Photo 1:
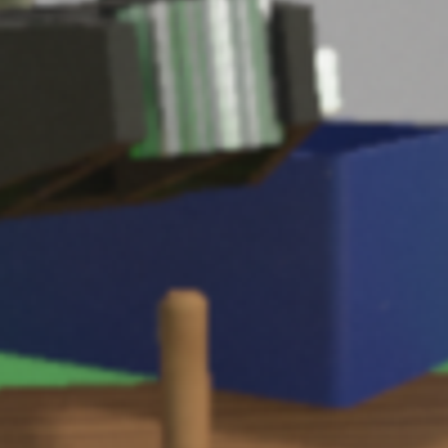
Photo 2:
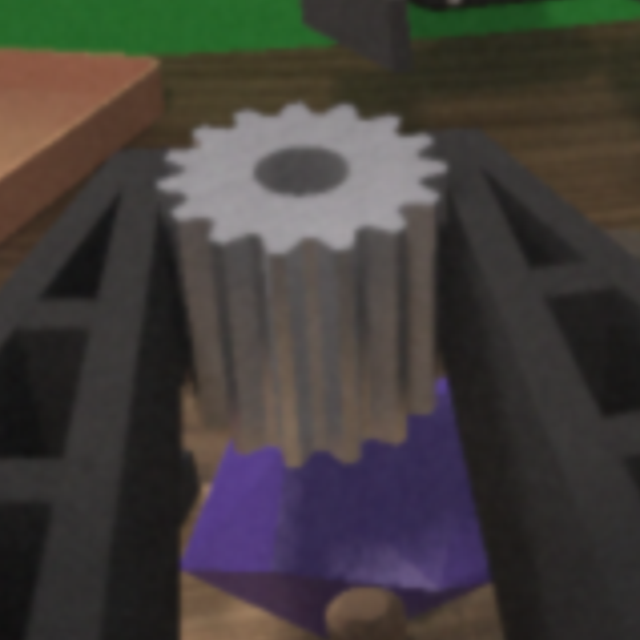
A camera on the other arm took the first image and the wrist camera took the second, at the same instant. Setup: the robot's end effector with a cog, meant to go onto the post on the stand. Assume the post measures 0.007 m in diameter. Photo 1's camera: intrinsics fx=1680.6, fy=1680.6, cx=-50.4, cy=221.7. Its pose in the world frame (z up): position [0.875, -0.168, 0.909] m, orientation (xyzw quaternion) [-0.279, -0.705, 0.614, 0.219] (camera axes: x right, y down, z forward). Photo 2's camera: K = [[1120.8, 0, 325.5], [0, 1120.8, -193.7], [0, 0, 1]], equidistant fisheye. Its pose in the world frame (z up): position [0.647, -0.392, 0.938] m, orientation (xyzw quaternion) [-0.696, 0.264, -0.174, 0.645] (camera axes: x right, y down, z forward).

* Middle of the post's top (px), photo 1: (182, 293)
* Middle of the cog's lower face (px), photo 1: (205, 149)
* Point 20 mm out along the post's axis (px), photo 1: (181, 160)
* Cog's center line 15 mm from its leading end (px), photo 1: (195, 45)
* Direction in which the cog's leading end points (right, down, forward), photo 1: [0.11, 0.99, 0.04]
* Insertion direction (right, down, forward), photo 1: [0.03, 0.99, 0.15]
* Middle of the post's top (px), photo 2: (364, 604)
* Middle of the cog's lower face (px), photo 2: (313, 377)
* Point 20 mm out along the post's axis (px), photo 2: (343, 440)
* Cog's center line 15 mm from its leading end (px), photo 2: (305, 234)
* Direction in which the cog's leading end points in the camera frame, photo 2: [0.04, 0.97, 0.23]
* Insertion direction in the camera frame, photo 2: [0.10, 0.99, 0.11]
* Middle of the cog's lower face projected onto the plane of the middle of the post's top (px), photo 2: (338, 560)
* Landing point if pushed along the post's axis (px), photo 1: (207, 300)

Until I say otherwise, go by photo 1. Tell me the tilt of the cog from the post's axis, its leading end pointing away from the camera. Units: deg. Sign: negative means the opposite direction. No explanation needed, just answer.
-6

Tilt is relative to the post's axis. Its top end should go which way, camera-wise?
Toward the camera.

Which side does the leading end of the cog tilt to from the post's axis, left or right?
Right

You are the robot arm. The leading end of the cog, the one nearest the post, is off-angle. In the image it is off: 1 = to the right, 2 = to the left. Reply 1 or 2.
1

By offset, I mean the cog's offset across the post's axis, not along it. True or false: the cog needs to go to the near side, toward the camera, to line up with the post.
False

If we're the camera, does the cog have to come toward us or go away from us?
away from us

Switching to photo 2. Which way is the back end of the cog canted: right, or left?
It's canted right.

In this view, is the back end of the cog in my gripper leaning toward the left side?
No
